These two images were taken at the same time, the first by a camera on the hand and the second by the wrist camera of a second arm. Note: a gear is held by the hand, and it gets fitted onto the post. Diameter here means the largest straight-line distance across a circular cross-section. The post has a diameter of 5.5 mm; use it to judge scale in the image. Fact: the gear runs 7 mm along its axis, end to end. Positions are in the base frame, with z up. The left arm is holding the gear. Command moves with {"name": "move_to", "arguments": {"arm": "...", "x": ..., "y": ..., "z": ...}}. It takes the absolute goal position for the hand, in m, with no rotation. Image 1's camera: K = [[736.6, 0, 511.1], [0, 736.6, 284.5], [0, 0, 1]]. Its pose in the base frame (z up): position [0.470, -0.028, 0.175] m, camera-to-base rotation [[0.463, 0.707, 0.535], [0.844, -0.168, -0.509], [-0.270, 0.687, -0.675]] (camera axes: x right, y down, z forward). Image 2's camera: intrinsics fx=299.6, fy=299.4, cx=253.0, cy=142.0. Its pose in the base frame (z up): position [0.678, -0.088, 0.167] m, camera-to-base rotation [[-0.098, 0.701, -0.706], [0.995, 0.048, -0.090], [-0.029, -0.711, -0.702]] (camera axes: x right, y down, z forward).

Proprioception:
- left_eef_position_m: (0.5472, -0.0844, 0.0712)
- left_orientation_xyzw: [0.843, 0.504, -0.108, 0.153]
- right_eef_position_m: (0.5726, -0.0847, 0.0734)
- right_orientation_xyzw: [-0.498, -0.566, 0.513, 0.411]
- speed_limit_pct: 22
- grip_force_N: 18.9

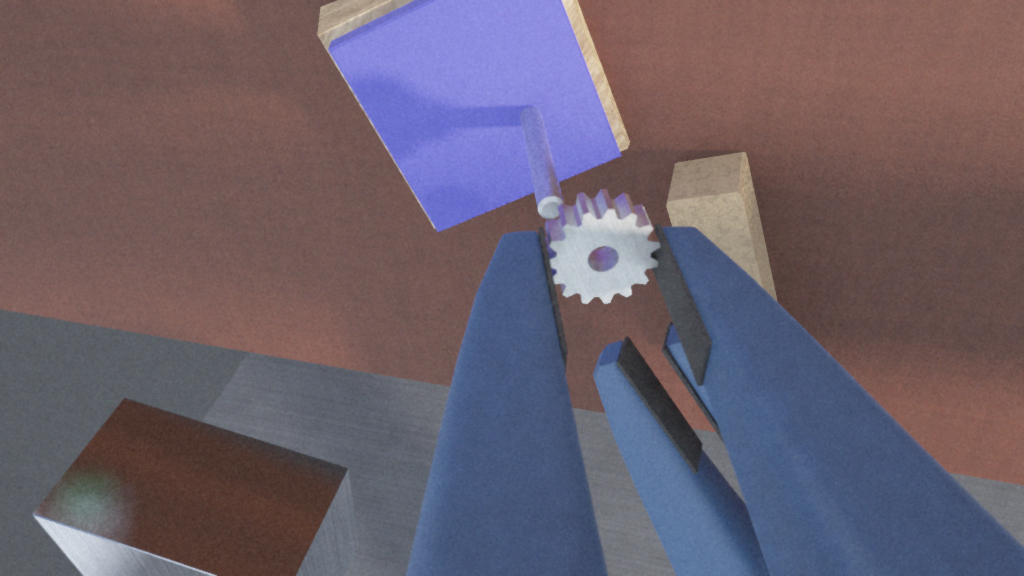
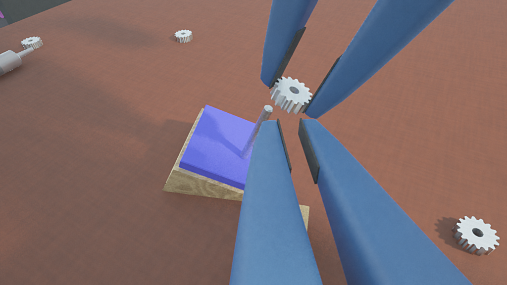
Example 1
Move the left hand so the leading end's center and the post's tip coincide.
{"name": "move_to", "arguments": {"arm": "left", "x": 0.5439, "y": -0.0948, "z": 0.0631}}
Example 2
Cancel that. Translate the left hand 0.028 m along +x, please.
{"name": "move_to", "arguments": {"arm": "left", "x": 0.5752, "y": -0.0844, "z": 0.0712}}
